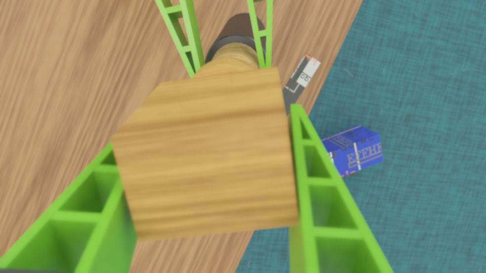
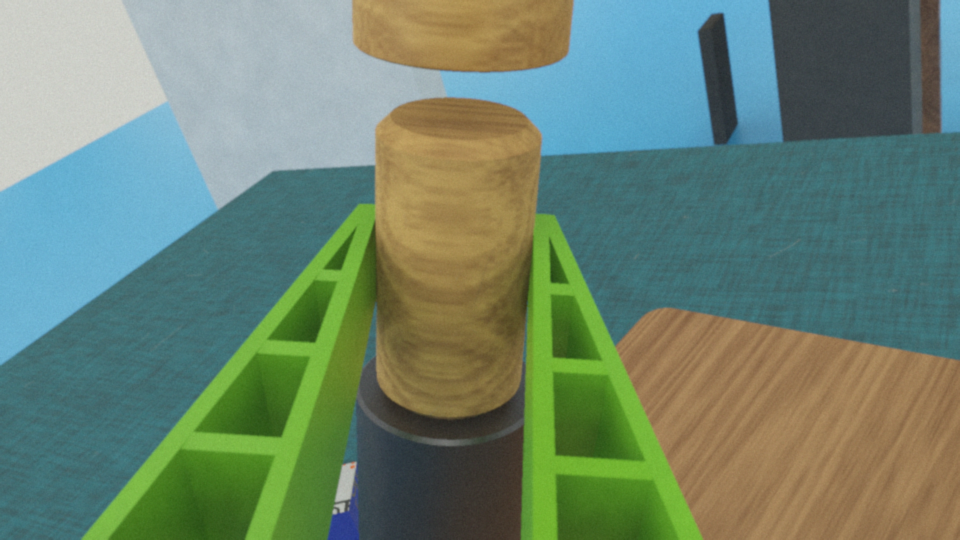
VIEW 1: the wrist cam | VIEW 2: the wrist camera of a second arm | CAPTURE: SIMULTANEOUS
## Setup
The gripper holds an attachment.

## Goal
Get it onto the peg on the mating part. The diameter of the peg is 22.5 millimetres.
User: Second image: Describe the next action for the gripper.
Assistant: It's lined up and straight, so push it straight on.
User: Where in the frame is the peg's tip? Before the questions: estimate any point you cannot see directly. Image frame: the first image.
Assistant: [230, 92]
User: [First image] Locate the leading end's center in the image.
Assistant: [228, 98]
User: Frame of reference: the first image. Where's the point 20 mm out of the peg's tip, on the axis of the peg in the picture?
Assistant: [226, 109]
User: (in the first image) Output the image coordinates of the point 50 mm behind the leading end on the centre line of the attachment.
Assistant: [213, 160]
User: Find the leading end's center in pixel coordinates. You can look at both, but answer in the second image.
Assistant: [461, 45]
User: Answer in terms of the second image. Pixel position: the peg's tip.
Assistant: [459, 117]
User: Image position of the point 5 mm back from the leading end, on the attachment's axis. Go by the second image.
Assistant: [462, 5]
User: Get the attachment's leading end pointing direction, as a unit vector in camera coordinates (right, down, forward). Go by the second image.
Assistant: [-0.05, 0.89, 0.46]
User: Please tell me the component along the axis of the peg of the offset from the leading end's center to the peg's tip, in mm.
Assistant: 9.6 mm
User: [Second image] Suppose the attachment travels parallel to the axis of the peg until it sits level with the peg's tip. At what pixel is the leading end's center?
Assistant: [458, 117]
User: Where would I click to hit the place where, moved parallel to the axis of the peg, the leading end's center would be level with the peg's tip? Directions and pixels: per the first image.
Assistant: [230, 91]
